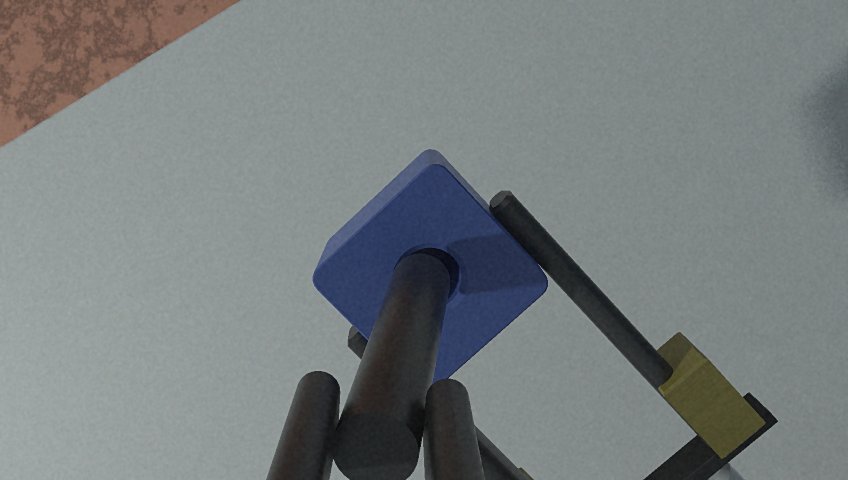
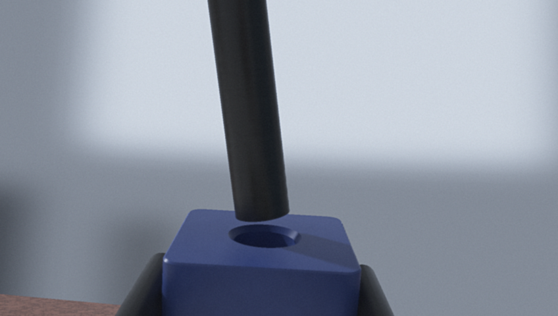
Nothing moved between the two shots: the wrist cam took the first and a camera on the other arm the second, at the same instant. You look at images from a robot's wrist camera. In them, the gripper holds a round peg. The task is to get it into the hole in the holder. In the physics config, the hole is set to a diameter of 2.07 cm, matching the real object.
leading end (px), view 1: (421,281)
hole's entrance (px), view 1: (430,280)
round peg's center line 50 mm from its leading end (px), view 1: (401,352)
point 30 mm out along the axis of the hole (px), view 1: (433,306)
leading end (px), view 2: (262,213)
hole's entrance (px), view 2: (265,235)
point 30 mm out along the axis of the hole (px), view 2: (270,146)
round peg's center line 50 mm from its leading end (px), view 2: (244,63)
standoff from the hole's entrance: 6.6 mm
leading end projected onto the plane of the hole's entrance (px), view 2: (261,232)
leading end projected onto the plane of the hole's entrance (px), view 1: (420,275)
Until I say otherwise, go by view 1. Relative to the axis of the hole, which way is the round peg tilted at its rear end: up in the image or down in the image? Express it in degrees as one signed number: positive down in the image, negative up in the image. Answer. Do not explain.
+7
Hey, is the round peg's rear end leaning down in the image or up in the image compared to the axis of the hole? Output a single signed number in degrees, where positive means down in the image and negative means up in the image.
+7
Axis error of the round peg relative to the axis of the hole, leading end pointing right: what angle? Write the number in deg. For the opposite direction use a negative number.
+7
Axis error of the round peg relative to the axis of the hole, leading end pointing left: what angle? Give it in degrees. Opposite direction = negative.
-7
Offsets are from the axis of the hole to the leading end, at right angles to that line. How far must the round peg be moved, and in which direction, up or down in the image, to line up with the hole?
1.4 mm down
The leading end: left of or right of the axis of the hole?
left
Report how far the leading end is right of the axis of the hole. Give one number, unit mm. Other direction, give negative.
-3.1
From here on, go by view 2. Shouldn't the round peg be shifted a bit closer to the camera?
Yes
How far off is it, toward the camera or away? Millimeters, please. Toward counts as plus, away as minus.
-3.1 mm
